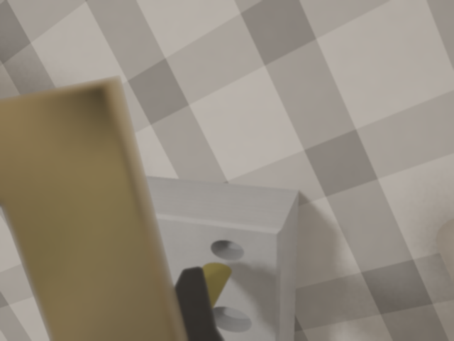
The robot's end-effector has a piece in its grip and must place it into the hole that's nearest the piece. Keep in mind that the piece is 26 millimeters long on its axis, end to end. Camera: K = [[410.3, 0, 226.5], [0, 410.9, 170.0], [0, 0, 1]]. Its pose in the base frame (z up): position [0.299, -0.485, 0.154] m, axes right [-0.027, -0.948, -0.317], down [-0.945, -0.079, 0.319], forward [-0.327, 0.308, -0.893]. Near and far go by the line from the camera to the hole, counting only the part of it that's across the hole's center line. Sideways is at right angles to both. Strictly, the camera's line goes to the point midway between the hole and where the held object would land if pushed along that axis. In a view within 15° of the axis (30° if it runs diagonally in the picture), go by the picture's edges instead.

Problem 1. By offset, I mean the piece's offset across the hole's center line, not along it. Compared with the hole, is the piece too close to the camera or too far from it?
Too far
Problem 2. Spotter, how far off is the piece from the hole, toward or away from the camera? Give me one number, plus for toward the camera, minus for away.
-3 mm
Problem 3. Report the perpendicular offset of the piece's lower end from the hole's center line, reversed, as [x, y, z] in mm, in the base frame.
[2.8, -0.8, 0.0]
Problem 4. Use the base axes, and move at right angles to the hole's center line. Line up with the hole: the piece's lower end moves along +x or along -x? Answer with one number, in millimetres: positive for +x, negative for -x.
3
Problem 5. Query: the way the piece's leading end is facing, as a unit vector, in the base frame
[0.04, 0.00, -1.00]
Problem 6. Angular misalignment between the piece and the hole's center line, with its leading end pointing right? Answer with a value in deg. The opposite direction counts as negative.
-1
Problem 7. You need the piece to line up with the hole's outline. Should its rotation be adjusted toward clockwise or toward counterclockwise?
It should be adjusted toward clockwise.
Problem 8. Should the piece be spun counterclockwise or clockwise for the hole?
Clockwise
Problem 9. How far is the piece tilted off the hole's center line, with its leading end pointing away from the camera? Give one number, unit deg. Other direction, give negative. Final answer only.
-2
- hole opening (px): (227, 250)
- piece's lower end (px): (216, 270)
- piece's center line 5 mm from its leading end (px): (211, 279)
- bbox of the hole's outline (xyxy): [210, 240, 244, 260]
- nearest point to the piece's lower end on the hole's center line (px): (218, 263)
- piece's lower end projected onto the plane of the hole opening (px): (225, 256)
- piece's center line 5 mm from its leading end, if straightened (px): (211, 278)
